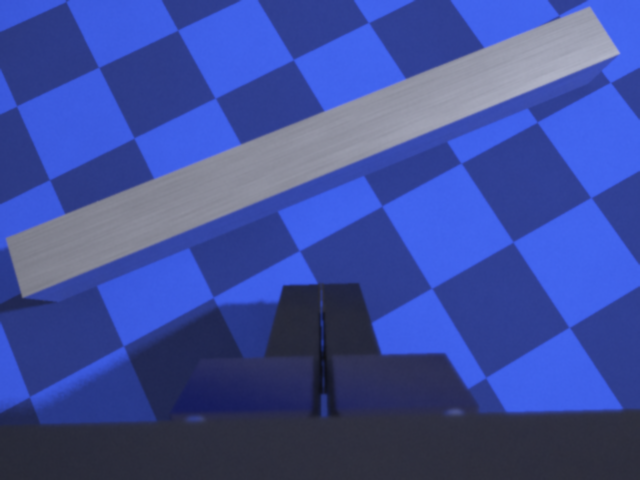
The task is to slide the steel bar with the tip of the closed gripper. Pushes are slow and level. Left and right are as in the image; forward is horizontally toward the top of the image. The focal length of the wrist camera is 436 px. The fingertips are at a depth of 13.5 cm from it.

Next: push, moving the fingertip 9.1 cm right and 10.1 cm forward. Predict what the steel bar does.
It slides, and turns counterclockwise by about 10° (seen from above).

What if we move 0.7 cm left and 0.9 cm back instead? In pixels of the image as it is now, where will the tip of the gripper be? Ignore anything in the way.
(300, 349)

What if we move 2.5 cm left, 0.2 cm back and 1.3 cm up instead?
(232, 324)

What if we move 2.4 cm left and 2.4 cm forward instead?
(247, 241)

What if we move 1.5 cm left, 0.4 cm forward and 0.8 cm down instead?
(276, 307)
